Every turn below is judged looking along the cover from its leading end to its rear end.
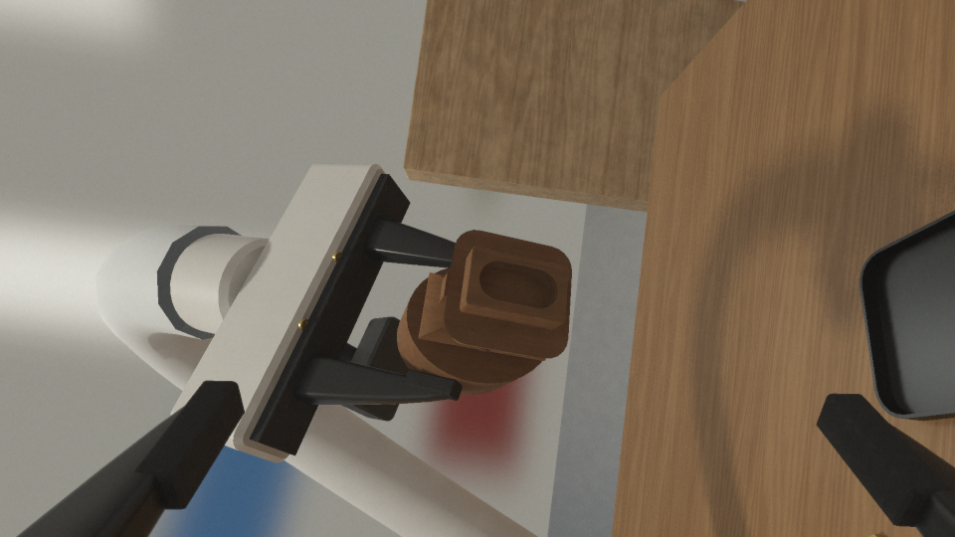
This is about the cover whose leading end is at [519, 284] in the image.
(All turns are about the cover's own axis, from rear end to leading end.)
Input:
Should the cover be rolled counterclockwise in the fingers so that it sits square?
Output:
no
